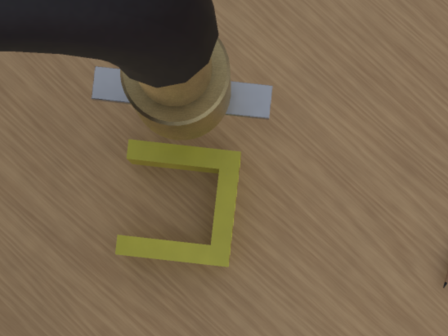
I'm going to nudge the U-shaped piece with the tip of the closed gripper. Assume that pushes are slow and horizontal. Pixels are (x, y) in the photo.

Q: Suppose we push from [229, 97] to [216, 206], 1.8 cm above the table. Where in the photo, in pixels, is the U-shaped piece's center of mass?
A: [191, 205]

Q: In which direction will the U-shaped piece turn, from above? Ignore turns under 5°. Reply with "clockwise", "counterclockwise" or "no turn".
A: clockwise
